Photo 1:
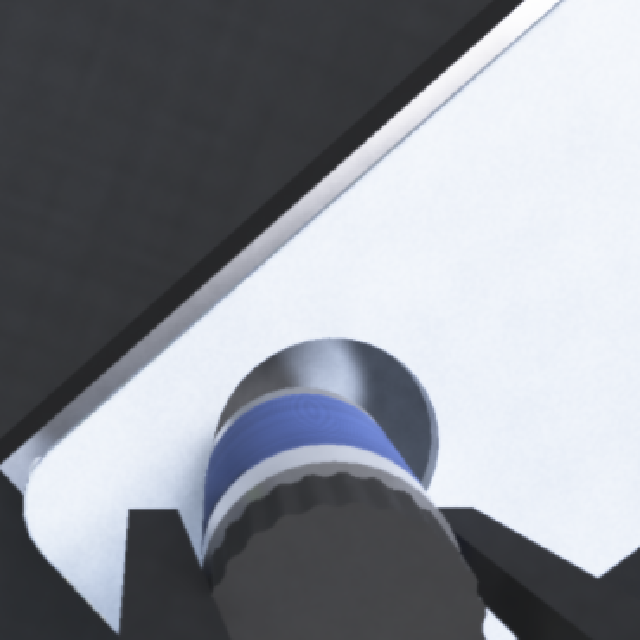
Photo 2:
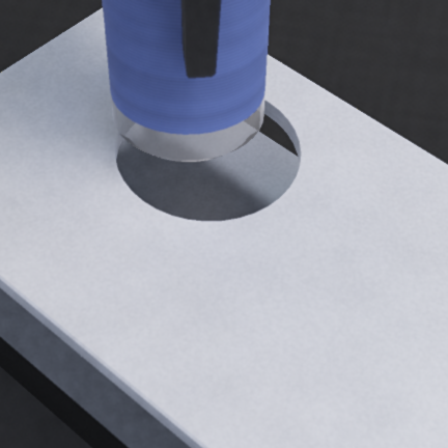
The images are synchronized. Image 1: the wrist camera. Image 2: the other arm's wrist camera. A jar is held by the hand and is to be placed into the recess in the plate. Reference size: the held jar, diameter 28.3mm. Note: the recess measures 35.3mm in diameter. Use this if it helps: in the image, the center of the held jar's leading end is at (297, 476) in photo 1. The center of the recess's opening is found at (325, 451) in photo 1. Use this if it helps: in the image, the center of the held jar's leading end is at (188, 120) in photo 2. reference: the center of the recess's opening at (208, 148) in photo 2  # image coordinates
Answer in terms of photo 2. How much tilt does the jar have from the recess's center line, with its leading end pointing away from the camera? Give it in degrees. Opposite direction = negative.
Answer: -8
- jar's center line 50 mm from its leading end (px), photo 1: (329, 585)
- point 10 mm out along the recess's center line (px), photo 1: (341, 465)
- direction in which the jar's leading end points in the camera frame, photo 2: [-0.03, 0.70, 0.71]
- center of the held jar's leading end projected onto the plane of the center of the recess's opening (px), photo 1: (293, 471)
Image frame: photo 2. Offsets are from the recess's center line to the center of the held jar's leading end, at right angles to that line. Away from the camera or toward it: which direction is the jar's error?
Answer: Away from the camera.
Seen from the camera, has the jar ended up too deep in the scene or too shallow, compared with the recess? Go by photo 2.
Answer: Too deep
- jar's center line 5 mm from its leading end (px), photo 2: (188, 98)
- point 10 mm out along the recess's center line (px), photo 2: (209, 111)
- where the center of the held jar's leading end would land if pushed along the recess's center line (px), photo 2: (188, 131)
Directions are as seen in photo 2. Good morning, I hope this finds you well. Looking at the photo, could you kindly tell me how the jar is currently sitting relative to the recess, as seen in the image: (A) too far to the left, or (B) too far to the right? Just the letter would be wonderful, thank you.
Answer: A
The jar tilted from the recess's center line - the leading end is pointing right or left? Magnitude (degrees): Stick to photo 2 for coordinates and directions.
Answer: right, 1 degree
